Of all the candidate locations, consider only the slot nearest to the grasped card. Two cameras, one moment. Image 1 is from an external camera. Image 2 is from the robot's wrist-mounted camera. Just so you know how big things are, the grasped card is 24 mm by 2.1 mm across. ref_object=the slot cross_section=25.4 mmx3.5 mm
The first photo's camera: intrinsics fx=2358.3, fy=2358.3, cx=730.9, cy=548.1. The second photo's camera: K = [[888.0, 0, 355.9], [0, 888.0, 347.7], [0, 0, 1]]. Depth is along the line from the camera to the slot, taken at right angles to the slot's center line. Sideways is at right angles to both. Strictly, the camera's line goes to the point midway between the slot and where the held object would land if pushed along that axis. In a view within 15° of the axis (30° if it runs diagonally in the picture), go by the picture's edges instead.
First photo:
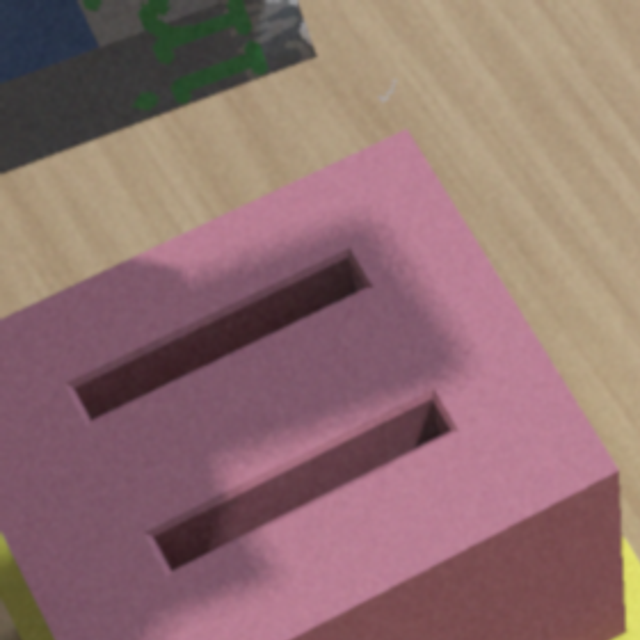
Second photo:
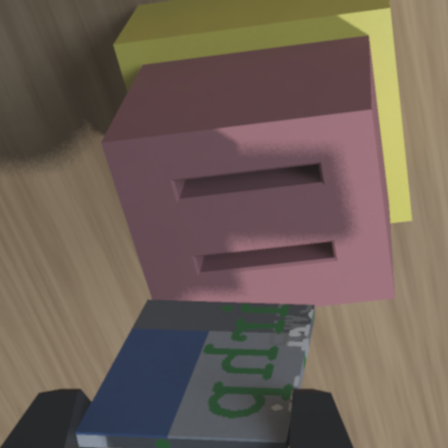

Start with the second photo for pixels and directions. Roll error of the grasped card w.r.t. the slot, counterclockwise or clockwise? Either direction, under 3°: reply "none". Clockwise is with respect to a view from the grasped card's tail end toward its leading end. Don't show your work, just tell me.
clockwise

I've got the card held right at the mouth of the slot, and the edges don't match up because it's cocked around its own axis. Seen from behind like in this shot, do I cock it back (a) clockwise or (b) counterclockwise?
b

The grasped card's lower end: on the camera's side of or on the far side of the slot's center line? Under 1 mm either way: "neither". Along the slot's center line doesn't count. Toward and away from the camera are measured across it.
far side

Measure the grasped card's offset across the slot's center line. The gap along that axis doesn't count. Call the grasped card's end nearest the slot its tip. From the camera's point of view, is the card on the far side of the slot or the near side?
The far side

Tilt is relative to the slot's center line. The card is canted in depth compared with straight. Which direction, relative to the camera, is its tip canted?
Away from the camera

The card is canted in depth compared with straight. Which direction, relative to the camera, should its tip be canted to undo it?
Toward the camera

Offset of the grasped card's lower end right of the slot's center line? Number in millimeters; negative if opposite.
1

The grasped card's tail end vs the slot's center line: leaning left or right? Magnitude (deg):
left, 5°

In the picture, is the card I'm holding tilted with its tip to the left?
No
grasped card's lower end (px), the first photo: (152, 108)
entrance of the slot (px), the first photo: (220, 335)
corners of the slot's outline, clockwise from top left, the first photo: (71, 385), (347, 254), (365, 285), (89, 418)
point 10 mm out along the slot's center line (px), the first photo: (198, 275)
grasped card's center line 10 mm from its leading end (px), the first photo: (108, 13)
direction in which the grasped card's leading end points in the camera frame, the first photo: [0.07, 0.46, 0.88]
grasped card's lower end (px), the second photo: (231, 307)
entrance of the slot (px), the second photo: (247, 182)
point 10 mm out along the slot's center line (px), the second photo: (241, 210)
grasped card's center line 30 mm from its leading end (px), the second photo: (184, 434)
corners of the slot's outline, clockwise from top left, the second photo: (173, 182), (318, 164), (321, 183), (178, 200)
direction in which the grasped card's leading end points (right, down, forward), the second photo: [0.06, -0.52, 0.85]
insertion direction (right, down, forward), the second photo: [0.00, -0.61, 0.79]
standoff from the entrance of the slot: 35 mm
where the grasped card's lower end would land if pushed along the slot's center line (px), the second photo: (254, 191)
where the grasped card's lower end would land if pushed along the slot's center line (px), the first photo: (237, 347)
